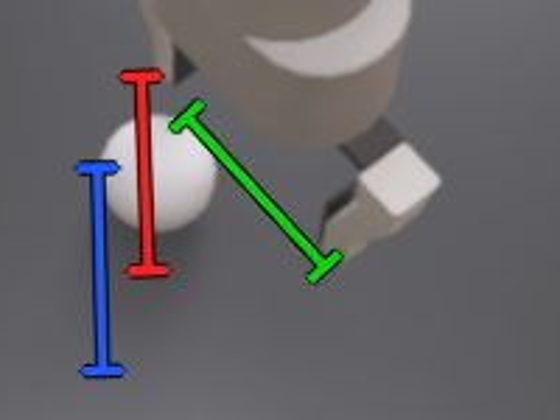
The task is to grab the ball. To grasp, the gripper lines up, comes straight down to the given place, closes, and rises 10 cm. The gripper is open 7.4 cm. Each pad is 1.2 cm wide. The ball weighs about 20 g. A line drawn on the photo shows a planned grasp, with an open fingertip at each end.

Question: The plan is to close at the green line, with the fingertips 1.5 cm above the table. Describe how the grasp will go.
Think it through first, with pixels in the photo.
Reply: Open fingertips: [186, 116] and [324, 266]
Way in: clear.
The fingers overlap it by 1.4 cm from their tips.
They only catch its edge, so the first finger pushes it aside.
Answer: A finger catches its edge, and pushes it aside.
